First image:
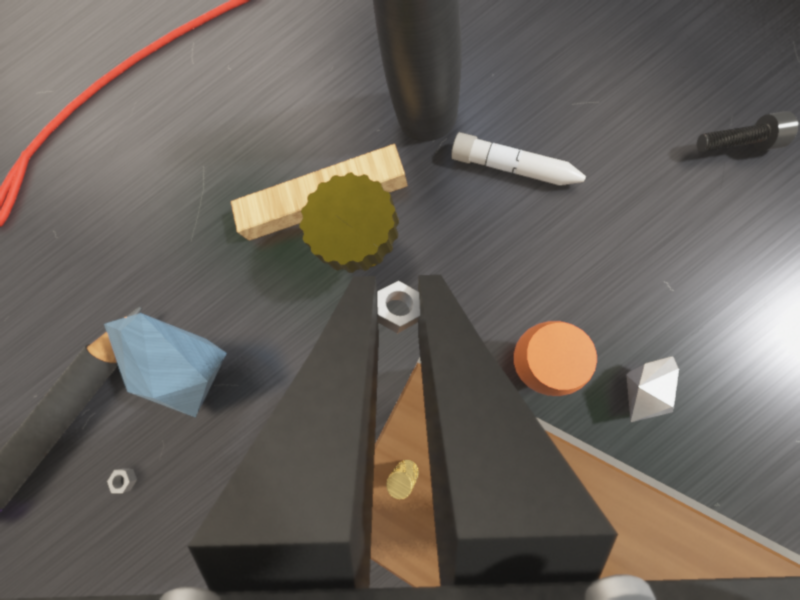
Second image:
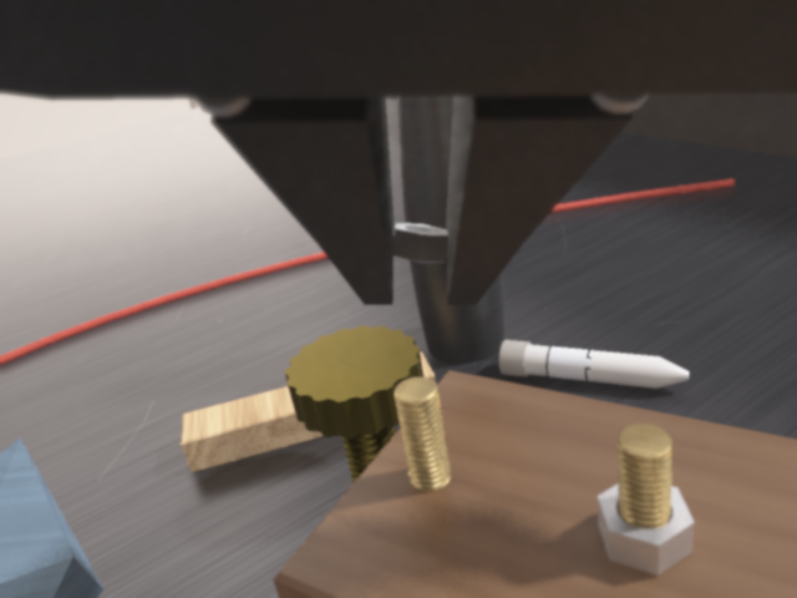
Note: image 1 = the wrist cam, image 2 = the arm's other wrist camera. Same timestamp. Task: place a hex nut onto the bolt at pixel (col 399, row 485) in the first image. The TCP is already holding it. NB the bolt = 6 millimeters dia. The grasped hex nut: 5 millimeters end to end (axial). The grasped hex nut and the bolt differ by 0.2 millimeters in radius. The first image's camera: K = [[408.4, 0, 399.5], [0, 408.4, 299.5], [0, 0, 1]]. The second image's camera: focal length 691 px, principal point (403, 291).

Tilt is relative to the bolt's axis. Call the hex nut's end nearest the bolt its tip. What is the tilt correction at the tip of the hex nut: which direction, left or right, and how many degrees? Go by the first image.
Right, 15.1°
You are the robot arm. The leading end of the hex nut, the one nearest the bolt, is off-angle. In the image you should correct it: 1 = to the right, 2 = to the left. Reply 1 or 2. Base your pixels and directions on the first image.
1
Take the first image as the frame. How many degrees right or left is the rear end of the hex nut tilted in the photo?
15.1° right.
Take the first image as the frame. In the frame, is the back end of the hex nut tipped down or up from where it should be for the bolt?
up
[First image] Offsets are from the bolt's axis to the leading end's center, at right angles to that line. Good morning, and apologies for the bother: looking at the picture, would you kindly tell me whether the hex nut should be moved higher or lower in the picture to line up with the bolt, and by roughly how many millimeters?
Lower, by 38.8 mm
